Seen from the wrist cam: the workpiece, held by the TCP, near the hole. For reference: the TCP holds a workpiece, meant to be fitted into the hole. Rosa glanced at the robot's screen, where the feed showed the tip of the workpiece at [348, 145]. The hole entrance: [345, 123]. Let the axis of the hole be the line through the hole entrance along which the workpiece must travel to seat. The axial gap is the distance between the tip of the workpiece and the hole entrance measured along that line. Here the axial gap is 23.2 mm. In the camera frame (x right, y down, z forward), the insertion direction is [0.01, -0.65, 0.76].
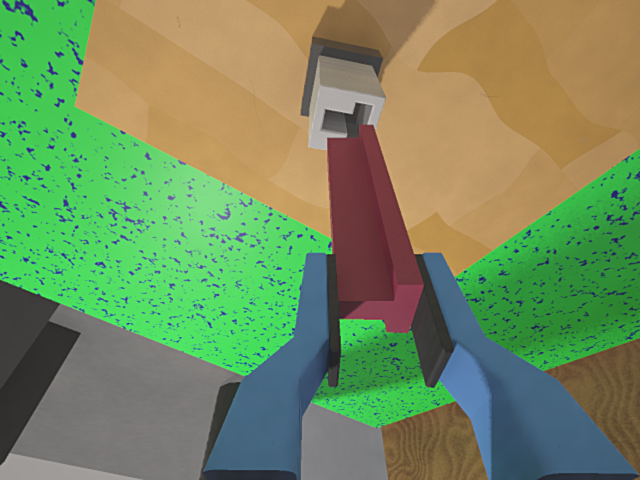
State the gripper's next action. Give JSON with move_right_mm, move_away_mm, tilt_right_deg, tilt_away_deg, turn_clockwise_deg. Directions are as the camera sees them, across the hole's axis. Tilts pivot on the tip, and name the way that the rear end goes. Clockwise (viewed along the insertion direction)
{"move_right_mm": -0.1, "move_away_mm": 0.3, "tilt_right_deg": 0, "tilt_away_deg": 0, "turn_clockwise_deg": 11}
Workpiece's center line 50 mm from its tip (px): [361, 219]
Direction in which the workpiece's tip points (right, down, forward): [0.01, -0.65, 0.76]
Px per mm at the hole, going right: 2.1
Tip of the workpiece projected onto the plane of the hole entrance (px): [345, 123]
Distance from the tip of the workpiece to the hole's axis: 0.3 mm
